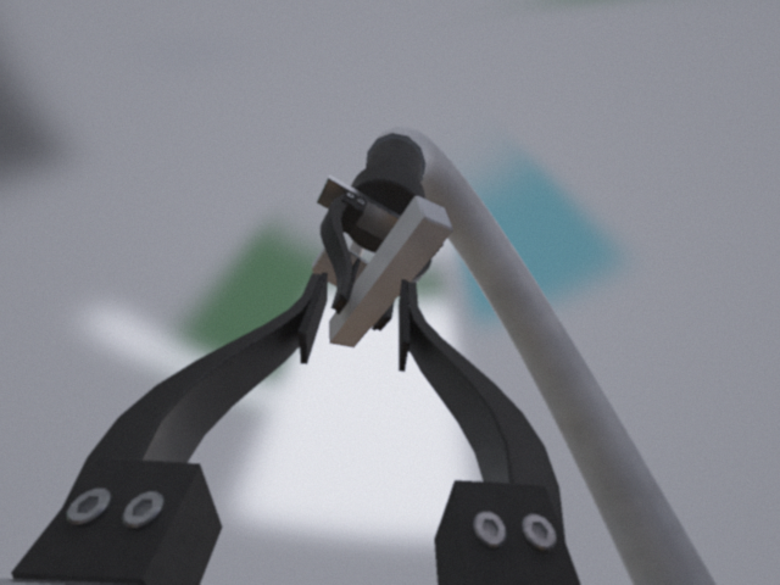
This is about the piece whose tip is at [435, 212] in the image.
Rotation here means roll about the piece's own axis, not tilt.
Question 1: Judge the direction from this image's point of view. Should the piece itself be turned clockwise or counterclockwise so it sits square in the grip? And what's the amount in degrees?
16° clockwise
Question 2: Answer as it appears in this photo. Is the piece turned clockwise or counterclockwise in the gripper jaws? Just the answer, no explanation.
Counterclockwise
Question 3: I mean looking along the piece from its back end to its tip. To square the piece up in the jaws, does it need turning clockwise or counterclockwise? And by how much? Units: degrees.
16° counterclockwise
